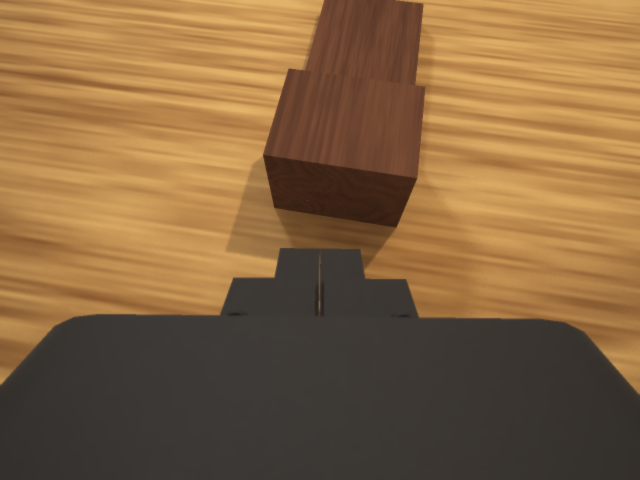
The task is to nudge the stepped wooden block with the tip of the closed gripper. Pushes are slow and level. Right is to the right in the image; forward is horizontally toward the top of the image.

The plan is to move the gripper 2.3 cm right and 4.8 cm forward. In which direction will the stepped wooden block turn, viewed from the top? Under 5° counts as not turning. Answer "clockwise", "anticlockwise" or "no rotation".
anticlockwise

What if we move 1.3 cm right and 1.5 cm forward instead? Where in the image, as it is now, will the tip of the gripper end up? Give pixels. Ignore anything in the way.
[356, 226]

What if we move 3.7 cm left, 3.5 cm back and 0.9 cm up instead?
[185, 373]
